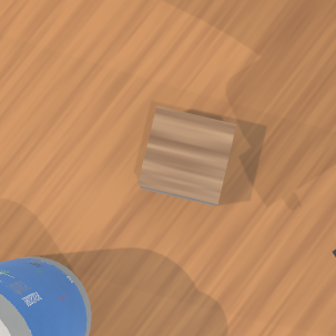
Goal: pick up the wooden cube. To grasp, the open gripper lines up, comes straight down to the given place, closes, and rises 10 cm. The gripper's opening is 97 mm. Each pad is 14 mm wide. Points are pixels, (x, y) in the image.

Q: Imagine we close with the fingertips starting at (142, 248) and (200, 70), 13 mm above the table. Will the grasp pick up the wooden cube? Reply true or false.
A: true
